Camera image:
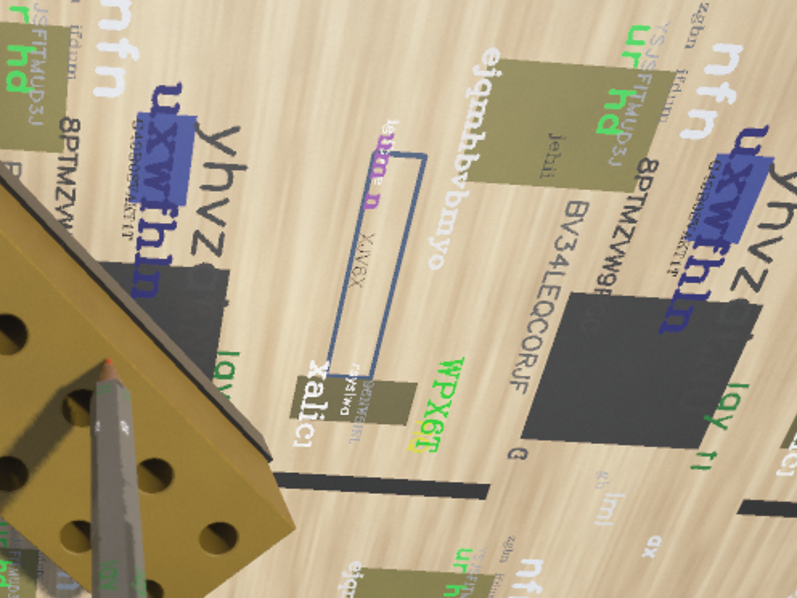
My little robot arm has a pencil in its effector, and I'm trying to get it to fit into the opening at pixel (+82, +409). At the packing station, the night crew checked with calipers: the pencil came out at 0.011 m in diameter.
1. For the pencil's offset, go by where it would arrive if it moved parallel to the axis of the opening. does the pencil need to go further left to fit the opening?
yes
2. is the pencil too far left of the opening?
no
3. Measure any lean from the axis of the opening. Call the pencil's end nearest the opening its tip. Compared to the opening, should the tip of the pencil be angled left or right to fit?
Left.
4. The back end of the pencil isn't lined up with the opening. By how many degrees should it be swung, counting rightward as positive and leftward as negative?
+2°
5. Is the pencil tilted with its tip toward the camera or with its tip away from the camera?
It's tilted 6° with its tip toward the camera.
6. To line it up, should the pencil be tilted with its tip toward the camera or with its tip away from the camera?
Tilt it 6° with its tip away from the camera.
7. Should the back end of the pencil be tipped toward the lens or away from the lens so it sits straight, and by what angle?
Toward the lens, 6°
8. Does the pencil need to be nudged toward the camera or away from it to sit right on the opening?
Away from it
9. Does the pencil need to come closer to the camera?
No.
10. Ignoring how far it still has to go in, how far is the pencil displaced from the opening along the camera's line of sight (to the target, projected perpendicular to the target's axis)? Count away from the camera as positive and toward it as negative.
-15.2 mm
